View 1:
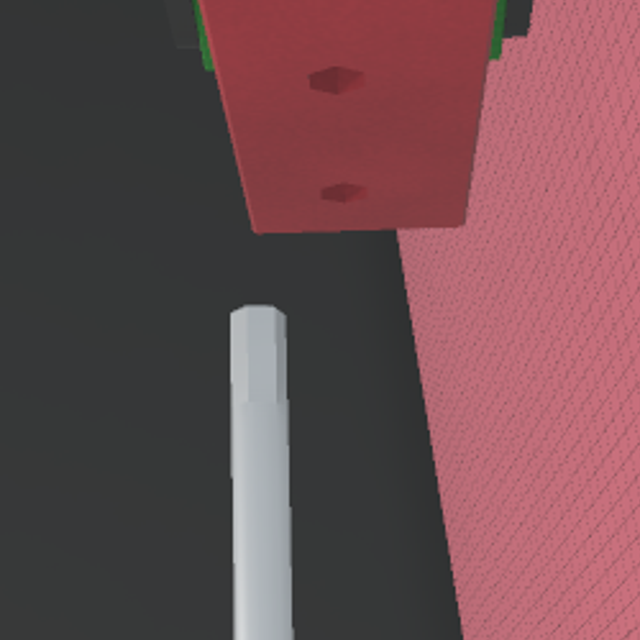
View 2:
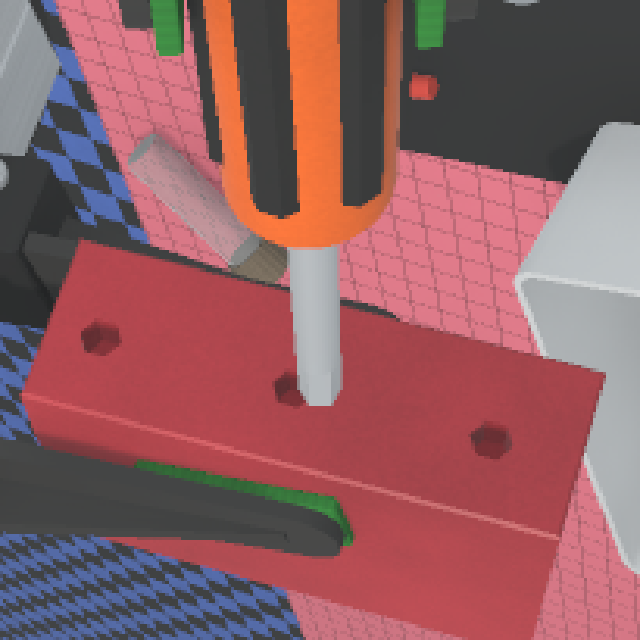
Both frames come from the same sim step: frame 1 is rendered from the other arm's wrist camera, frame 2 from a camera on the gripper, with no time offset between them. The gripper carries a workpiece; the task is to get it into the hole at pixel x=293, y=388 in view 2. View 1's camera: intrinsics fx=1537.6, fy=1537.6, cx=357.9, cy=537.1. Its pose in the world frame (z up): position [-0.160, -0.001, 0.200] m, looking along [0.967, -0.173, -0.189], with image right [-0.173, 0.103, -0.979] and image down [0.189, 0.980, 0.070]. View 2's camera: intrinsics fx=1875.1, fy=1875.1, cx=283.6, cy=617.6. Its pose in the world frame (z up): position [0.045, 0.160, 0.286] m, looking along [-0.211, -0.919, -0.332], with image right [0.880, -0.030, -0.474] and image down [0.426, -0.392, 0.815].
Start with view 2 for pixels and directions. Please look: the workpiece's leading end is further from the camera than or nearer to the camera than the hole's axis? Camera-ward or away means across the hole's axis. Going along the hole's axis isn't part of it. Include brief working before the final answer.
View 2: tip at [320, 389], hole at [293, 388]
View 1: tip at [257, 311], hole at [336, 80]
Let g be the gap along the axis, d the offset away from view 2's camera, and s the offset to the right in view 2
s ≈ 3.6 mm
In view 2 it looks -0.5 mm out along the axis: 0.43 g + 0.9 d - 0.01 s = -0.5
In view 1 it looks 21.9 mm out along the axis: 0.9 g - 0.16 d + 0.4 s = 21.9
Solving: g = 20.9 mm, d = -10.5 mm
Final answer: nearer

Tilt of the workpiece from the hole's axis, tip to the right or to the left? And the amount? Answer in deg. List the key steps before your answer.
Tip at [320, 389]
50 mm back along its center line: [309, 179]
If it were straight, that would be at [309, 179]
The difference has a component of 0.0 px to the left
At about 9.64 px/mm, that's 0.0 / 9.64 = 0.0 mm
Its tail end leans asin(0.0 / 50) = 0° that way
Final answer: 0 degrees

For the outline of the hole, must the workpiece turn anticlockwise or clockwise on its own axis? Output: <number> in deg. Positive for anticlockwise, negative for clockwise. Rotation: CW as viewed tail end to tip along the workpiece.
-18
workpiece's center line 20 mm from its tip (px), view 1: [261, 507]
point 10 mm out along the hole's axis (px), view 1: [339, 177]
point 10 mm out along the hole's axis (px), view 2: [290, 356]
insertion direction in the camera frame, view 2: [0.04, 0.32, 0.95]
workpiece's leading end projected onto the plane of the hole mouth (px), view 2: [323, 455]
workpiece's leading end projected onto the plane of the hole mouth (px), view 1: [254, 114]
